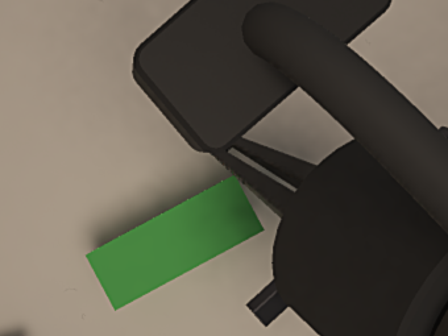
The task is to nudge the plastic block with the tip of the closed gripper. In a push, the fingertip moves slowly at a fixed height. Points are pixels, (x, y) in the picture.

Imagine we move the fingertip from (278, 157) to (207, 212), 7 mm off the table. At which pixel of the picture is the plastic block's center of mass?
(173, 240)

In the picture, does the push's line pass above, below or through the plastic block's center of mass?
Through it

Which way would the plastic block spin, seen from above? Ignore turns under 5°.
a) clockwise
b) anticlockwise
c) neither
c
